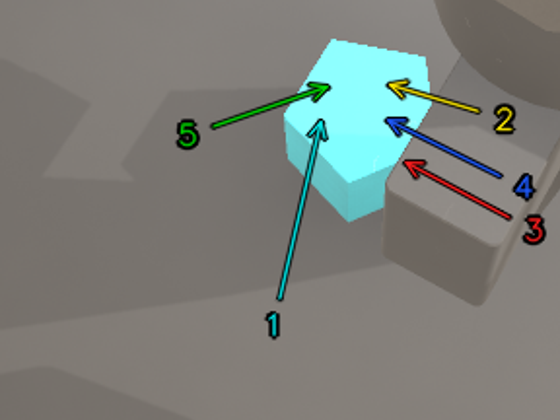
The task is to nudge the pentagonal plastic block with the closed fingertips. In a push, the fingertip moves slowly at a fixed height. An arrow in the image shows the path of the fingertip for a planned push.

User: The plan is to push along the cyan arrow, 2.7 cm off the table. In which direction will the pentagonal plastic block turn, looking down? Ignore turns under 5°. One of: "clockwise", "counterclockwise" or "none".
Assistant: clockwise
